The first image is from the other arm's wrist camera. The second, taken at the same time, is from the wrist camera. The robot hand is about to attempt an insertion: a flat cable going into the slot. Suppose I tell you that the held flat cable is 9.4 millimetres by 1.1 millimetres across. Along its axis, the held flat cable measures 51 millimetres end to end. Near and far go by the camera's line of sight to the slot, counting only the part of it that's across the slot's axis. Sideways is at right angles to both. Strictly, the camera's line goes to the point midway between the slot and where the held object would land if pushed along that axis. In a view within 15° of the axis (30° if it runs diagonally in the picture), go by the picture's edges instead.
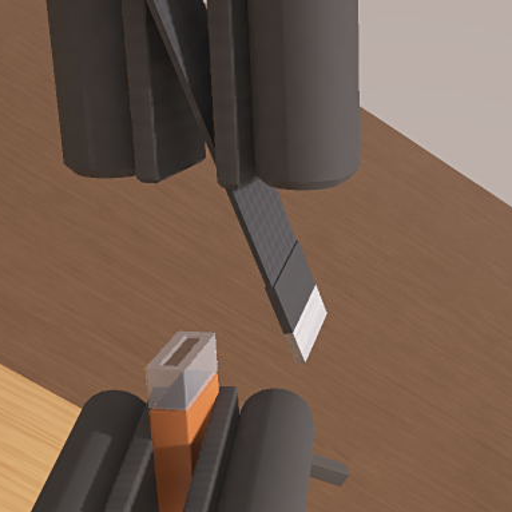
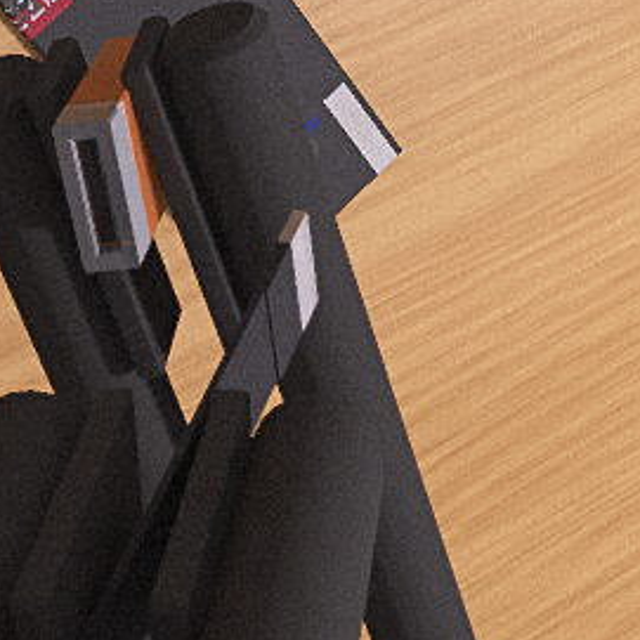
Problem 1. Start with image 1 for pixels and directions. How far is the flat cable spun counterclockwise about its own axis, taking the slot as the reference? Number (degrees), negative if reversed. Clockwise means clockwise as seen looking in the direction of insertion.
-7
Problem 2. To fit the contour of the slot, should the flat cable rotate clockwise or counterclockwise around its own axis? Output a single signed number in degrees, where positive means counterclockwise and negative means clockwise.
7
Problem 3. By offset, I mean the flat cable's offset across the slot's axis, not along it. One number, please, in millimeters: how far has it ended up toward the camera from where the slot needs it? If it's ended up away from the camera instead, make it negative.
+9.5 mm
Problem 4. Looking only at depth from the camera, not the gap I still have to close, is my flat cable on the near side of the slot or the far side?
It's on the near side.
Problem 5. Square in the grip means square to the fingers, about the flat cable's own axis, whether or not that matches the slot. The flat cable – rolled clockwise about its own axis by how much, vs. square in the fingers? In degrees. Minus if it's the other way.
-2
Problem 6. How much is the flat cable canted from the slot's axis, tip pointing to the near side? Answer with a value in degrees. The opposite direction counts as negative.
-11
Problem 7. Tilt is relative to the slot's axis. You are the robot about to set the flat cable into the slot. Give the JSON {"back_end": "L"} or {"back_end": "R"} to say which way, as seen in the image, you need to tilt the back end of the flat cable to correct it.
{"back_end": "R"}
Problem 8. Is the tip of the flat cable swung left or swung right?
It's swung right.
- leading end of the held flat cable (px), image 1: [311, 337]
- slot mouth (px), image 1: [181, 349]
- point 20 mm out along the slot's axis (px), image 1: [169, 184]
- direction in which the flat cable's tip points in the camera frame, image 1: [0.28, 0.77, 0.57]
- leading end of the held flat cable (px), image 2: [305, 255]
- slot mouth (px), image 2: [96, 197]
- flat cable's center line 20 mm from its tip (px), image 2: [223, 425]
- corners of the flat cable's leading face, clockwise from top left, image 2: [293, 209], [306, 211], [318, 300], [304, 298]
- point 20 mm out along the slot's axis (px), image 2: [43, 298]
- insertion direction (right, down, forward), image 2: [0.01, -0.46, 0.89]
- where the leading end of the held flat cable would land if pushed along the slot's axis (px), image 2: [311, 235]
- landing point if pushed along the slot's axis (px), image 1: [312, 372]
